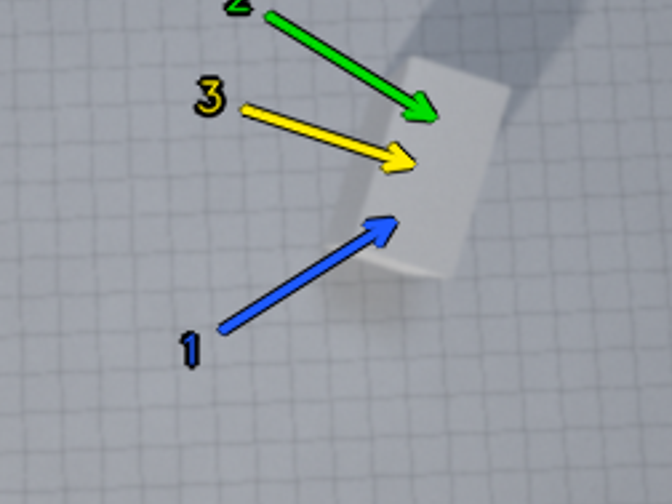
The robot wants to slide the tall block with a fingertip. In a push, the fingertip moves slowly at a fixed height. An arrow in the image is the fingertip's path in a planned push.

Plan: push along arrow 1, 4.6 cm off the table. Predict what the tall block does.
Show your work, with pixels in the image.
The push goes from (222, 329) to (391, 222).
In the image, it goes mostly right.
The center of mass is at (407, 174). Projected to the push's height, it's at (414, 172).
The push's line passes below the center of mass.
Pushing right, below the center of mass, turns it counterclockwise.
Answer: It slides, and turns counterclockwise by about 15° (seen from above).
